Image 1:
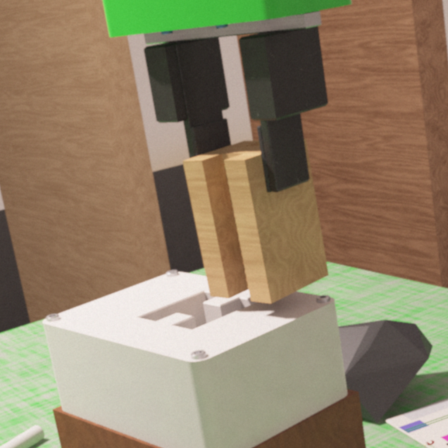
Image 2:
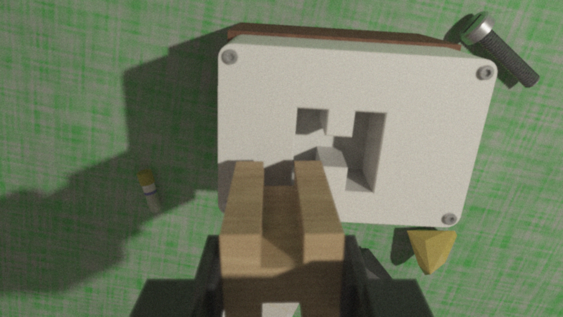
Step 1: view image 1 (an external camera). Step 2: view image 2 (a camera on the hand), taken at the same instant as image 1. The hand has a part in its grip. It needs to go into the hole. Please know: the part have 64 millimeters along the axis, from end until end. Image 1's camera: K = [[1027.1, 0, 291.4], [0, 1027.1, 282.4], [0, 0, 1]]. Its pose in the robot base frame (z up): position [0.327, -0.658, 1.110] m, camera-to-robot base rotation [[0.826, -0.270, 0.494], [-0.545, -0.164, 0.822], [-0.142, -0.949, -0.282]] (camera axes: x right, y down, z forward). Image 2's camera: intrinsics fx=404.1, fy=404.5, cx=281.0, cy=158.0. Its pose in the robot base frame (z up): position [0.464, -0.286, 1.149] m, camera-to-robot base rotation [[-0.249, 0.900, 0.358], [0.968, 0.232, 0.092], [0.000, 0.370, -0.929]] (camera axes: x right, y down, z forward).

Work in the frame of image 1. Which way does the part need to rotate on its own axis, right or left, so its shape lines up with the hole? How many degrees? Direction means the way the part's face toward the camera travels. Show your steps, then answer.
Across its leading end, its midline runs from (239, 299) to (297, 272)
Matched to the hole, that would run from (238, 299) to (299, 272)
So it's rolled about 3° right
Answer: left, 3°

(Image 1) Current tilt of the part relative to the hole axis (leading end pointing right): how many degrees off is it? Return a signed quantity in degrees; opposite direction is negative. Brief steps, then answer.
Leading end at (269, 285)
50 mm back along its center line: (249, 179)
If it were straight, that would be at (252, 179)
The difference has a component of 3.1 px left
At about 2.24 px/mm, that's 3.1 / 2.24 = 1.4 mm
Its rear end leans asin(1.4 / 50) = 2° that way, so its leading end points right
Answer: 2

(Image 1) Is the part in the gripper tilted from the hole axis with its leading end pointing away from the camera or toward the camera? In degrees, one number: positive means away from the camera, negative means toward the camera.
0

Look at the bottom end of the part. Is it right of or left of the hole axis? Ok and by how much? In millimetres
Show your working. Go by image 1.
Leading end at (269, 285), hole at (198, 308)
Gap along the axis ≈ 7.1 mm
Pushed straight in, it lands at (271, 300)
Its miss has a component of 73.6 px right
Scale that way ≈ 2.16 px/mm
Offset = 73.6 / 2.16 = 34.1 mm
Answer: right, 34.1 mm

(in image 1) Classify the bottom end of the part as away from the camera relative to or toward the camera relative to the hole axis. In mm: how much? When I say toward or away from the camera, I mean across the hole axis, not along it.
toward, 6.1 mm

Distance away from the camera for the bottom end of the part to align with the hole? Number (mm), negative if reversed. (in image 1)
6.1
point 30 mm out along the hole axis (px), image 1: (187, 247)
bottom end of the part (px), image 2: (279, 199)
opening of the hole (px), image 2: (336, 152)
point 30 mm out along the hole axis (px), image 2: (346, 178)
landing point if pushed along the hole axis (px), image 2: (279, 192)
